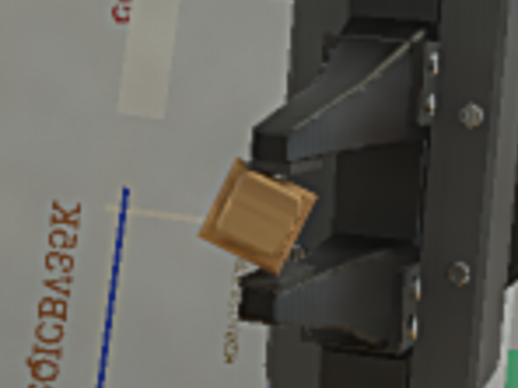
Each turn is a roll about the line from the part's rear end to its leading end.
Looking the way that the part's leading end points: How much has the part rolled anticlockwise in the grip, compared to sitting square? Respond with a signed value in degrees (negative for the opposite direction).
22
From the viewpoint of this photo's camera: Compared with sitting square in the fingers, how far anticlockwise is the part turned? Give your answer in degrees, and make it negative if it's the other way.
-22
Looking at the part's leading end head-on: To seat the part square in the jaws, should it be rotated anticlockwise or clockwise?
Anticlockwise
